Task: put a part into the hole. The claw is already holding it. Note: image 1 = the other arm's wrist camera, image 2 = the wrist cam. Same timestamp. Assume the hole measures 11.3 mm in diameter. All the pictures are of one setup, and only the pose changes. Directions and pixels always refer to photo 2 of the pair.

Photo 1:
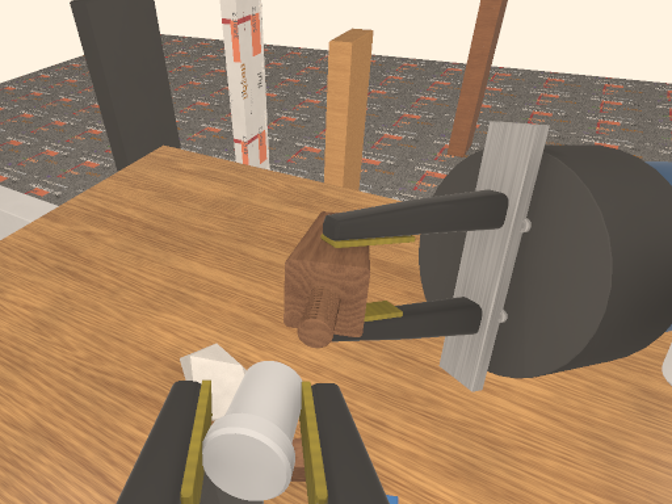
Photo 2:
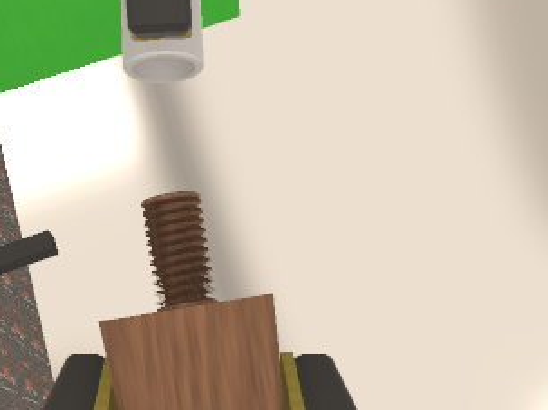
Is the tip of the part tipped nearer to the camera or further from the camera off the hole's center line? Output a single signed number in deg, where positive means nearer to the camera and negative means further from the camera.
-1

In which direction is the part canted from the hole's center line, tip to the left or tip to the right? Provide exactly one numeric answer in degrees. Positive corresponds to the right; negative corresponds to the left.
-6
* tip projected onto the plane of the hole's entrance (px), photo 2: (164, 57)
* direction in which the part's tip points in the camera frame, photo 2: [-0.16, -0.97, 0.16]

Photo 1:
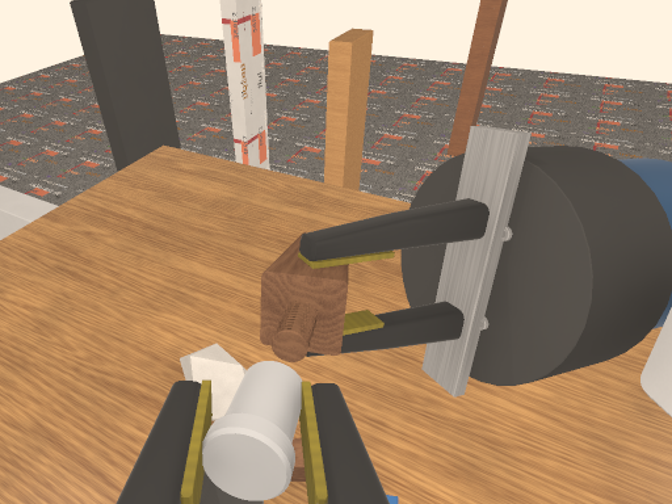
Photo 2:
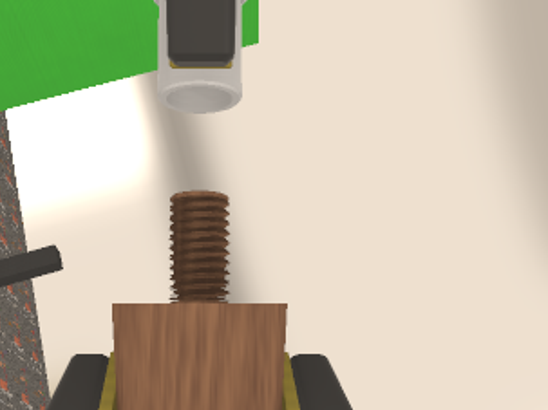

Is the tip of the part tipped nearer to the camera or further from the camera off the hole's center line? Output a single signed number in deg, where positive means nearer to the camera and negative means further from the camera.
0

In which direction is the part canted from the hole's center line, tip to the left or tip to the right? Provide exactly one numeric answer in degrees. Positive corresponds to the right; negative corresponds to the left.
0
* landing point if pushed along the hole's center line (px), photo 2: (199, 99)
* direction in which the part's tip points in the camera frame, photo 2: [0.00, -0.98, 0.20]
